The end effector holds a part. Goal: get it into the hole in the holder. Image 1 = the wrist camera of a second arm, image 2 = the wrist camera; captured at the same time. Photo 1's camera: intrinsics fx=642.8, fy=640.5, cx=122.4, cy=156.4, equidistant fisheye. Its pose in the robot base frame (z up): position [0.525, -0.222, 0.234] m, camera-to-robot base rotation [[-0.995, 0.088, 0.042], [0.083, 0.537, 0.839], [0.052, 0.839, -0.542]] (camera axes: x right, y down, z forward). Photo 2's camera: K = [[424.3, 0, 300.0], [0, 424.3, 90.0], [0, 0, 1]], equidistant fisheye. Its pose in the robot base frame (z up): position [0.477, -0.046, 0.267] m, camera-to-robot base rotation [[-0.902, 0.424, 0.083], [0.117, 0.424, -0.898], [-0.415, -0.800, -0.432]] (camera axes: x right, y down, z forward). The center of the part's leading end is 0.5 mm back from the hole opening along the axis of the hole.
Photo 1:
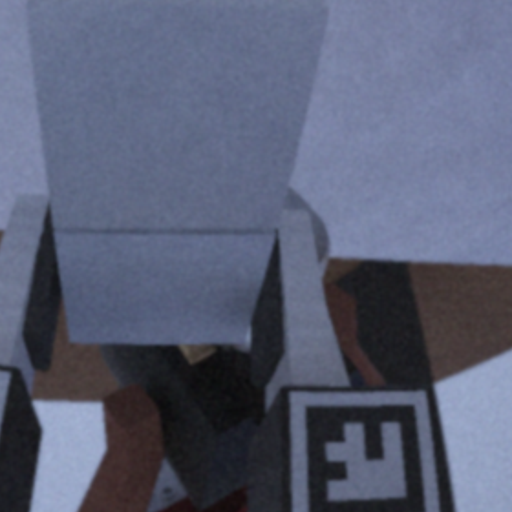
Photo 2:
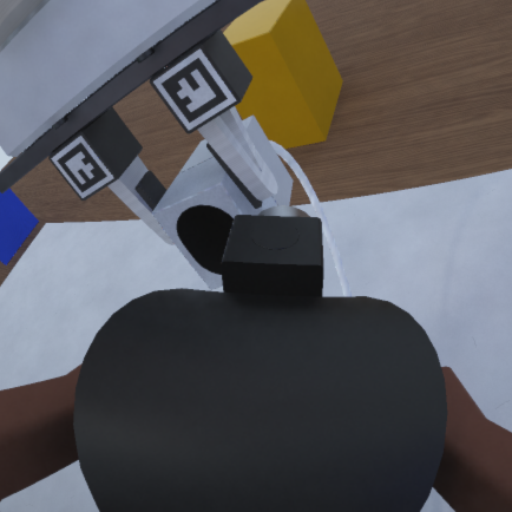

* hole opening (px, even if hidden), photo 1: [156, 257]
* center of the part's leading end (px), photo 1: [264, 221]
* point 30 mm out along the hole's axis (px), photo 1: [150, 350]
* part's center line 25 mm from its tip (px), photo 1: [247, 302]
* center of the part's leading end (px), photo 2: [284, 242]
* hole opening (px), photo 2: [214, 242]
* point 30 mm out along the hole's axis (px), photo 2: [185, 317]
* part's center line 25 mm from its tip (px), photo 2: [278, 306]
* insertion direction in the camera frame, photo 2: [0.05, -0.27, 0.96]
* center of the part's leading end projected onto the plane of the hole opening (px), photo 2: [284, 241]
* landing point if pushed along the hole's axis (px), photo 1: [265, 219]

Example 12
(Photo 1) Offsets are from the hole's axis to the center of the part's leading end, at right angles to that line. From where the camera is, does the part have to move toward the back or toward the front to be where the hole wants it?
front

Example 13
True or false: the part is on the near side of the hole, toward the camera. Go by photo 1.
False

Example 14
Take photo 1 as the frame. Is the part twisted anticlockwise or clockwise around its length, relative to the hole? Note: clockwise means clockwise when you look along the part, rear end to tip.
clockwise

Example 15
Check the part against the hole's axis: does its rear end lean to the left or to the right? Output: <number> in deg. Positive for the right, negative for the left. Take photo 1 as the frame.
2

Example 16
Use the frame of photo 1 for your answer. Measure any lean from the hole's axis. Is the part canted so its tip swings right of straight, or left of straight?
Left

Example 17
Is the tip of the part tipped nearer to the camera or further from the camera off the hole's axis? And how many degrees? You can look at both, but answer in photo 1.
1° nearer

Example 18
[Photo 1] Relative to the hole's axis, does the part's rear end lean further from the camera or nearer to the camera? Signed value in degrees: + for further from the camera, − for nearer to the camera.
1

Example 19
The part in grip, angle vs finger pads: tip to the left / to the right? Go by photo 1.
left
